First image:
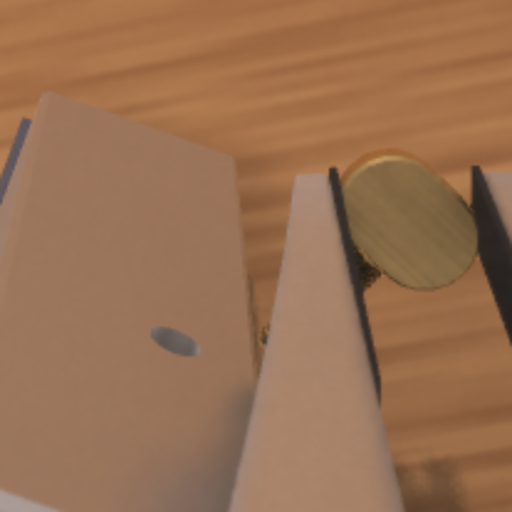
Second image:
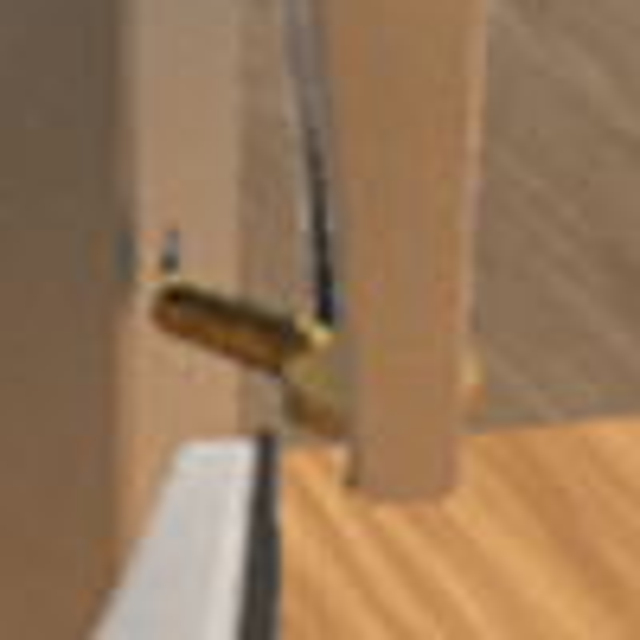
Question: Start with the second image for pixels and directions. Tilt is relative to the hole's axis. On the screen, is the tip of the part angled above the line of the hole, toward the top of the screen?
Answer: Yes
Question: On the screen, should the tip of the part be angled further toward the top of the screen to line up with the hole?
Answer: No
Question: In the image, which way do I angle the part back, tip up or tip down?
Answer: Tip down
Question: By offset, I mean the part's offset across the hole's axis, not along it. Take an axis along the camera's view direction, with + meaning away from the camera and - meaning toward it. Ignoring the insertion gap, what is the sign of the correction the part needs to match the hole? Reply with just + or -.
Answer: +
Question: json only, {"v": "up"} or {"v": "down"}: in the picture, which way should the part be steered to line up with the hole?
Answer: {"v": "up"}
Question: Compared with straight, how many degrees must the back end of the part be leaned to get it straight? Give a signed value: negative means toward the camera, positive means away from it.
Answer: +21°
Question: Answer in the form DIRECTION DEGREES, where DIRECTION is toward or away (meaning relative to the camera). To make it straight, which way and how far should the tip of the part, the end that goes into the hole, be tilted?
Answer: toward 21
